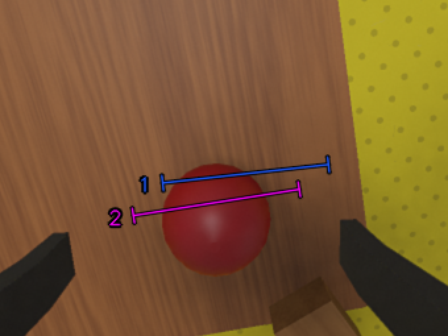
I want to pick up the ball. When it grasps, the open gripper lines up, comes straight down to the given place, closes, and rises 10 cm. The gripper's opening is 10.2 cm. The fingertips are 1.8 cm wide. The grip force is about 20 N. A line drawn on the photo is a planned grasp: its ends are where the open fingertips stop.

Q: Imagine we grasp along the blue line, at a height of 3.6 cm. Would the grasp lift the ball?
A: No.
